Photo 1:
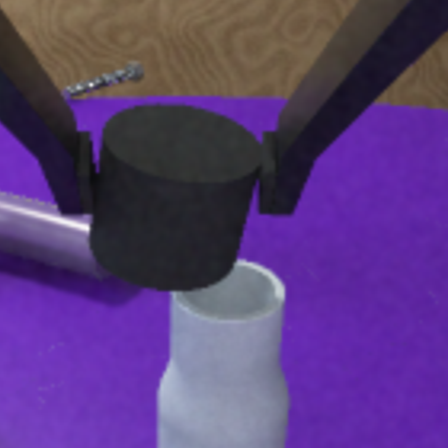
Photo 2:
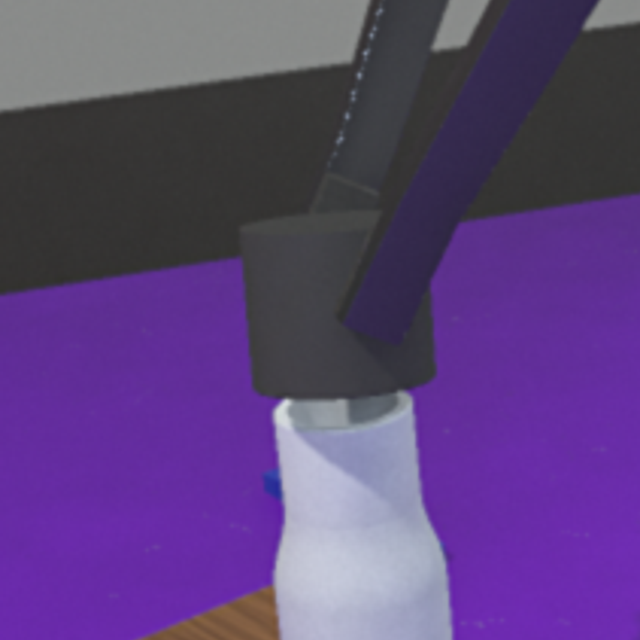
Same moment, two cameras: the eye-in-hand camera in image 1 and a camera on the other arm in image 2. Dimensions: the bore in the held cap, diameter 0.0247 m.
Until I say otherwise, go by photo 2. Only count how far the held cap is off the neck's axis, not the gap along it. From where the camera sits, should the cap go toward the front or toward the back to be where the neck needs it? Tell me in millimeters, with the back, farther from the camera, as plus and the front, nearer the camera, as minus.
+13 mm
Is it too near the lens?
Yes
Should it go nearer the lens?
No
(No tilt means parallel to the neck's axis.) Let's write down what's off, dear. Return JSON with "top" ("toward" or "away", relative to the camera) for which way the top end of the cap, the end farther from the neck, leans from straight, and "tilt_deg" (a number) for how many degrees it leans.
{"top": "away", "tilt_deg": 9}
